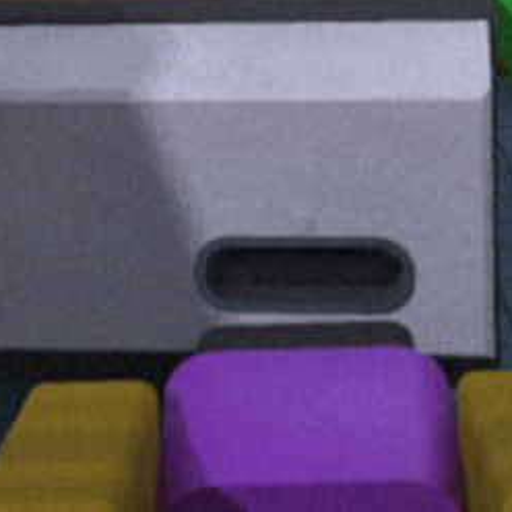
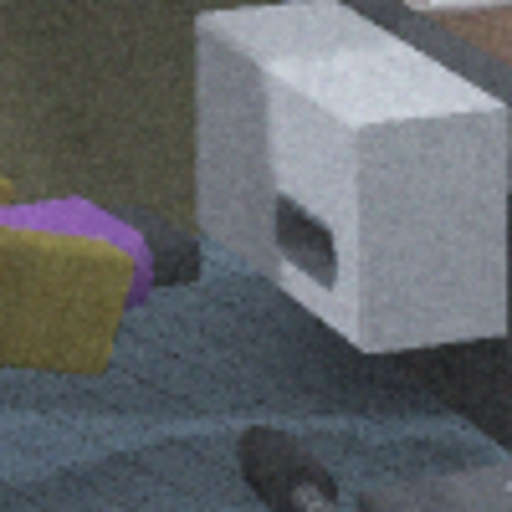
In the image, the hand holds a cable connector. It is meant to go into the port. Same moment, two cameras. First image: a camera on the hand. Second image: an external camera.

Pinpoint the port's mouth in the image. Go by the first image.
(304, 275)
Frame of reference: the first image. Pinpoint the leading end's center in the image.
(305, 349)
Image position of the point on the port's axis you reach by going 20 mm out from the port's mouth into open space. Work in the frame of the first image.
(284, 384)
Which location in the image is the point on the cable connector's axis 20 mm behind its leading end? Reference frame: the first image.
(309, 485)
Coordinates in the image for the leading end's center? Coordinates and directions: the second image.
(168, 242)
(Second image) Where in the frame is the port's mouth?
(305, 240)
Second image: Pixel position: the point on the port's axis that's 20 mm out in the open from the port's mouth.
(151, 260)
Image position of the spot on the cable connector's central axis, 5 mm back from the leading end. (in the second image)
(130, 248)
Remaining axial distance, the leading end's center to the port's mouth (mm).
18.4 mm
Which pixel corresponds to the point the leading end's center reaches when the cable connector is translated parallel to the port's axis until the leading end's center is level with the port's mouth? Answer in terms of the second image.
(310, 224)
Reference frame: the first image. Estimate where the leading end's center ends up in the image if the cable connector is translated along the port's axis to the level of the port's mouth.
(321, 252)
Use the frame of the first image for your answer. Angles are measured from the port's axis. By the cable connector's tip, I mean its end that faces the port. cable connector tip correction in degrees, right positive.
6
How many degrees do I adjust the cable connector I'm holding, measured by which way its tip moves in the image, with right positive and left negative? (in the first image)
6°
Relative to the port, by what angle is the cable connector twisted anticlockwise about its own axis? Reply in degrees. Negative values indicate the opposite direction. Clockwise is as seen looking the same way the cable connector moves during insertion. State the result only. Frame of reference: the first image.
-1
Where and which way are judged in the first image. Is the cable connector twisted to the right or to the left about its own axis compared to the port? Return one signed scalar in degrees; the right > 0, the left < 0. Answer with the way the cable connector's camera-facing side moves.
1
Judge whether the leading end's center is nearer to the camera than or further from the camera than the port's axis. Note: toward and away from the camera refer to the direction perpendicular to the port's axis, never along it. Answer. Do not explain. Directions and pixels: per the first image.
nearer
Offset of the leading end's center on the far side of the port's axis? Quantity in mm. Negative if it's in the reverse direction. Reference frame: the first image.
-3.0
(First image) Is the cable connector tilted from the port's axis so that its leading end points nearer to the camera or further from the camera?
further
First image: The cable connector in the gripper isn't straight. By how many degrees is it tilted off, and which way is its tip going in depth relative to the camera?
2°, tip away from the camera
